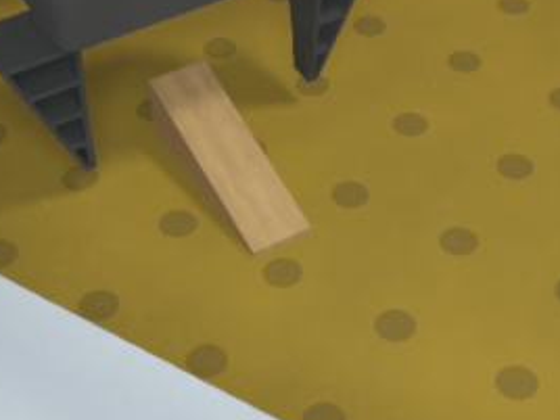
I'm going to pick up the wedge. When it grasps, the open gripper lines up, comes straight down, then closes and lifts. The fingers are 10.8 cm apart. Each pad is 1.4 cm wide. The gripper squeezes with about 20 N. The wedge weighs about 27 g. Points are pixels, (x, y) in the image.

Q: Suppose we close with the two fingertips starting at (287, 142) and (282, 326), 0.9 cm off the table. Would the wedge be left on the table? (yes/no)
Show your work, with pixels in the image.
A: Way in: clear.
The fingers overlap it by 0.4 cm from their tips.
They only catch its edge, so the first finger pushes it aside.
Answer: yes
